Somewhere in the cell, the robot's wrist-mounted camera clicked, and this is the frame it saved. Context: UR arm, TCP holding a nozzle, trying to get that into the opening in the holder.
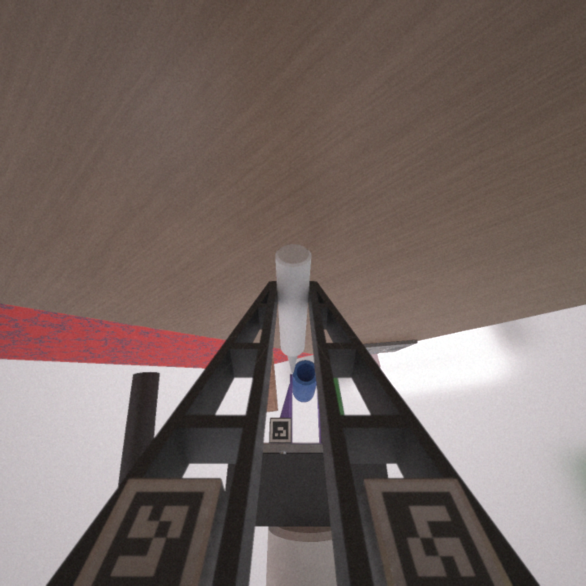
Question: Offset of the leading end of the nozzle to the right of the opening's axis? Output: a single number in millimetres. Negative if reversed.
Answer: -10

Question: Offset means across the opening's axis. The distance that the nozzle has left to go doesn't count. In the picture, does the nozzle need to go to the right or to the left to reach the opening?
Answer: It needs to go to the right.

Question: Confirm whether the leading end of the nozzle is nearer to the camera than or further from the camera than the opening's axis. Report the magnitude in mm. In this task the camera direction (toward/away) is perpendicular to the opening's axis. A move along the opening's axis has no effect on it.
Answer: Nearer, 1 mm

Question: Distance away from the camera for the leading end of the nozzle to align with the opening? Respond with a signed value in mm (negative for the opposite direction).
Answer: 1

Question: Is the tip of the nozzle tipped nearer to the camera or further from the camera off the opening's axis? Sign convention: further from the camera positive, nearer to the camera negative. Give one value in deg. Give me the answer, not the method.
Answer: -6
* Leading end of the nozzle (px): (292, 371)
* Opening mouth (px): (305, 372)
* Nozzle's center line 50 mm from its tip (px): (292, 335)
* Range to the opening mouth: 20.3 cm
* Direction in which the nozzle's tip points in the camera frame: [-0.01, 0.69, 0.73]
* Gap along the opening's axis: 3 mm
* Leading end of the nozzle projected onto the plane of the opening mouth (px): (292, 372)
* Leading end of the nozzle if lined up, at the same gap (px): (305, 371)
